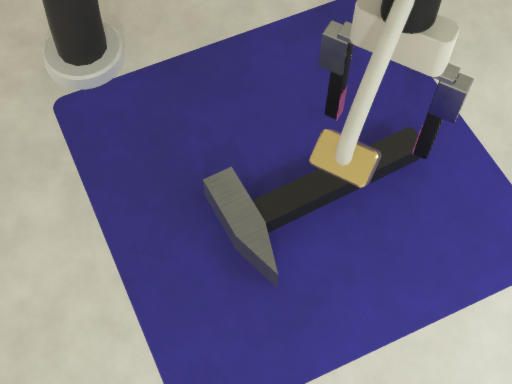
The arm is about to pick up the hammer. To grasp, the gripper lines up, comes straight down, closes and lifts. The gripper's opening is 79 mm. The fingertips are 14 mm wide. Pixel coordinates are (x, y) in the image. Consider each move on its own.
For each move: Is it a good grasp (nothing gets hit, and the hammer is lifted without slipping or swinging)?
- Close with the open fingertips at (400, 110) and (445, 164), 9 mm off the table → No.
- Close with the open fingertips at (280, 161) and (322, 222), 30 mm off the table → No.
